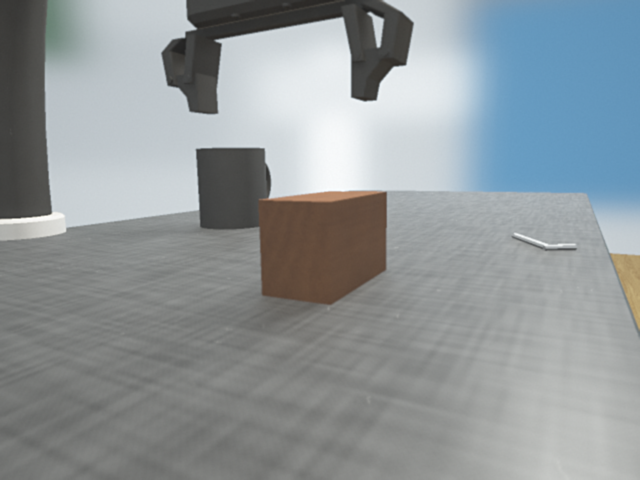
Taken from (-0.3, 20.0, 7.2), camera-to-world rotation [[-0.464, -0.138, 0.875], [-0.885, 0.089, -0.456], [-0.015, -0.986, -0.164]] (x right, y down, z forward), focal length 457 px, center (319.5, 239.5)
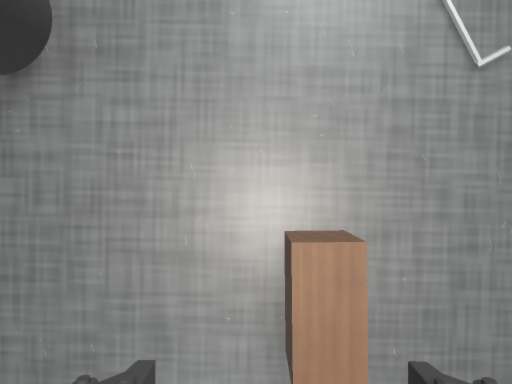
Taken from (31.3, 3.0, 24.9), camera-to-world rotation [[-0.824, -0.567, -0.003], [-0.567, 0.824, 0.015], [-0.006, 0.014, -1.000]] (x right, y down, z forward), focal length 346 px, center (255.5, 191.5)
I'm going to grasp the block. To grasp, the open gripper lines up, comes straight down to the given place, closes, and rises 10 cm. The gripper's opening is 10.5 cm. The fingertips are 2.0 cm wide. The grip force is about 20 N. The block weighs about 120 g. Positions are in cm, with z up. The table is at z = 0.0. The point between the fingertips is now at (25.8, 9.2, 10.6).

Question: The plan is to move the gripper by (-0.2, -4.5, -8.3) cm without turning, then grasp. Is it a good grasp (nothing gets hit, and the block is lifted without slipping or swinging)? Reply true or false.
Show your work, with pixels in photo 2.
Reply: Open fingertips: (234, 257) and (395, 258)
Their height above the table: 2.3 cm
Way in: clear.
The fingers overlap it by 3.0 cm from their tips.
Width at the pads: 4.4 cm
Once gripped, the pads press on it about 5° from head-on.
Weight: about 120 g
Center of mass: (321, 302), 2.9 cm horizontally from the middle of where it's gripped
The pads can hold that.
Answer: true
